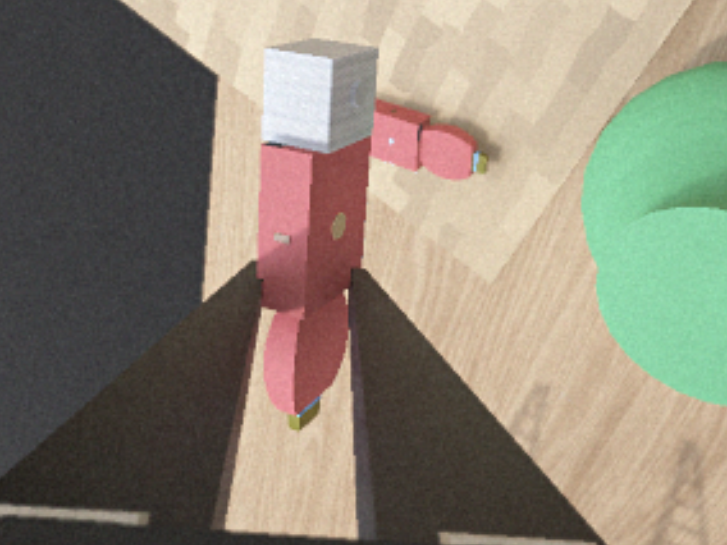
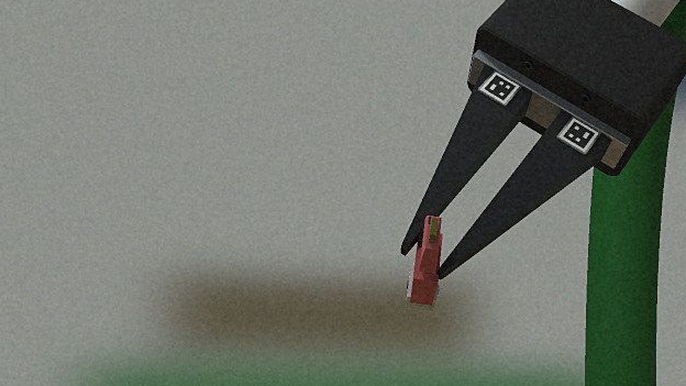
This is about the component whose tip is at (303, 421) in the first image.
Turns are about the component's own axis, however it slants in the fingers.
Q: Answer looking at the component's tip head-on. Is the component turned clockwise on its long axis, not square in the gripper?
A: no
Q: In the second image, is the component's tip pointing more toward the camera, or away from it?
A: toward
